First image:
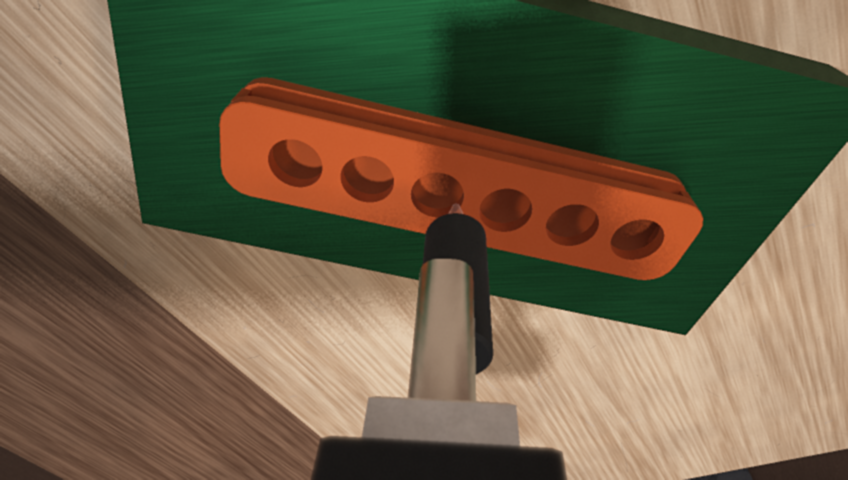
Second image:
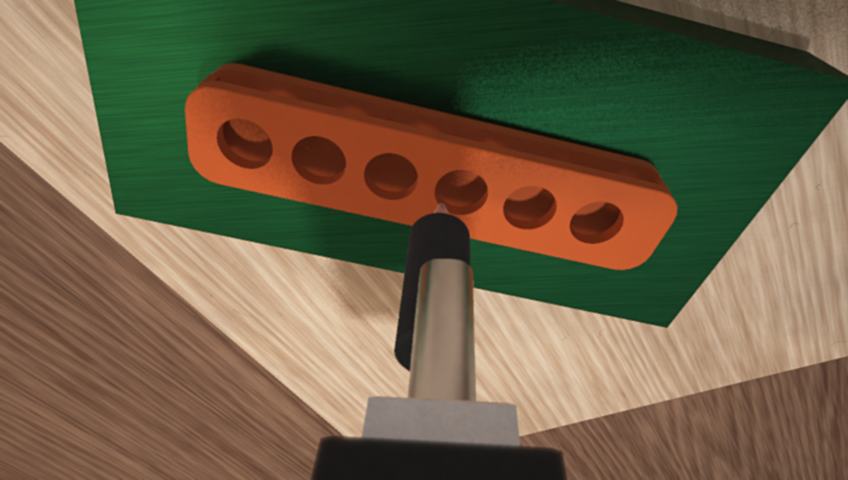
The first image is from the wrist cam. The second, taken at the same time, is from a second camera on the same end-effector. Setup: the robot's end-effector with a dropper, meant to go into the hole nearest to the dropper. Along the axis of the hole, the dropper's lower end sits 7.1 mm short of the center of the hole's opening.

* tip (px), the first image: (456, 206)
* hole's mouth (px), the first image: (437, 195)
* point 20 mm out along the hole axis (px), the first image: (434, 230)
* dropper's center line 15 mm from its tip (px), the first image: (455, 233)
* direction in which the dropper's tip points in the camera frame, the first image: [0.06, -0.61, 0.79]
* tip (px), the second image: (441, 205)
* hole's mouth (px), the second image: (461, 193)
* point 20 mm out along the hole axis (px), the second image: (461, 227)
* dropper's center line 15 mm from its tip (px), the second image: (439, 233)
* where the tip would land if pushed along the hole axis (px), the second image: (442, 194)
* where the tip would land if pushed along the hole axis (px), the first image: (456, 194)
